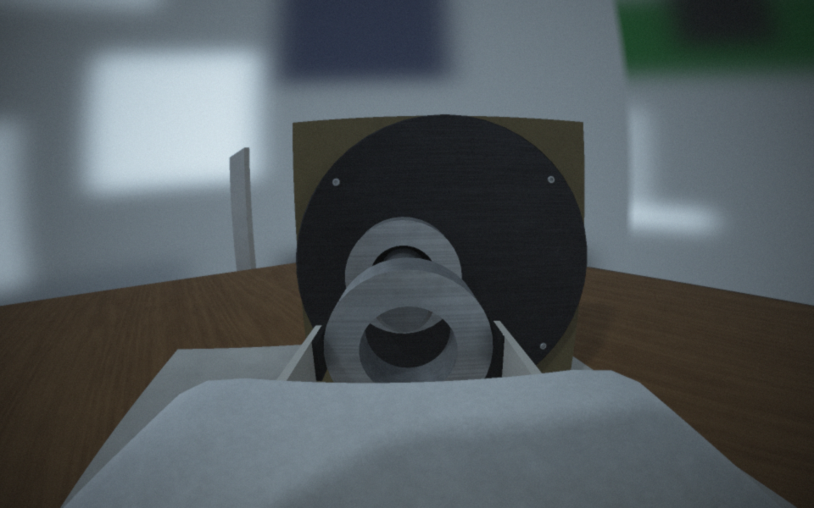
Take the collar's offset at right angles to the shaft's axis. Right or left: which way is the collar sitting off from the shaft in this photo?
right
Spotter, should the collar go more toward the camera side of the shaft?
Yes
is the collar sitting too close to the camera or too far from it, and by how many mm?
too far from the camera, 10 mm
